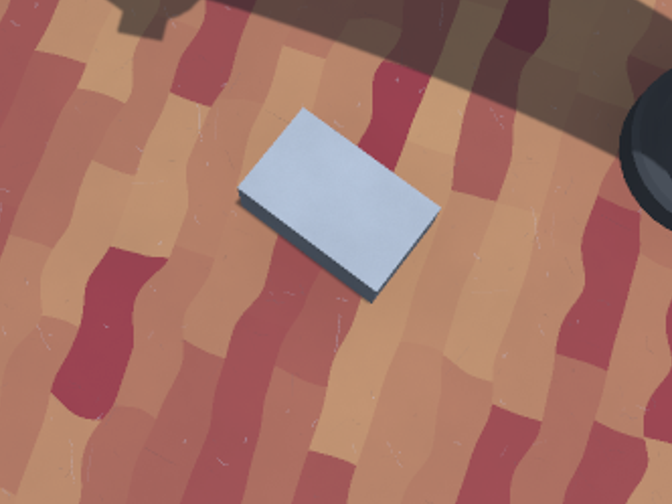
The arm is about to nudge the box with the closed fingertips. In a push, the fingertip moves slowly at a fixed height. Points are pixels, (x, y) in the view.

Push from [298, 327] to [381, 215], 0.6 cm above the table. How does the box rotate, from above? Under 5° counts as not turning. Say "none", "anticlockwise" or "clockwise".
anticlockwise
